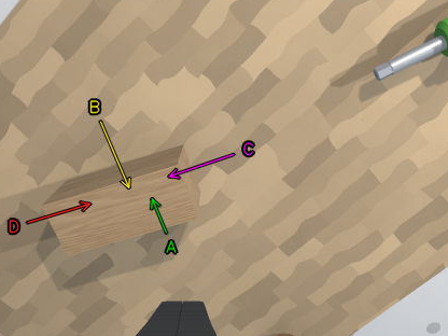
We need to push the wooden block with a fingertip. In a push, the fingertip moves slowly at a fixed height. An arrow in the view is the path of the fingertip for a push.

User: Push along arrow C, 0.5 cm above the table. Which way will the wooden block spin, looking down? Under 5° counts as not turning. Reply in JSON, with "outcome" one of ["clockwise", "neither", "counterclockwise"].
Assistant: {"outcome": "neither"}
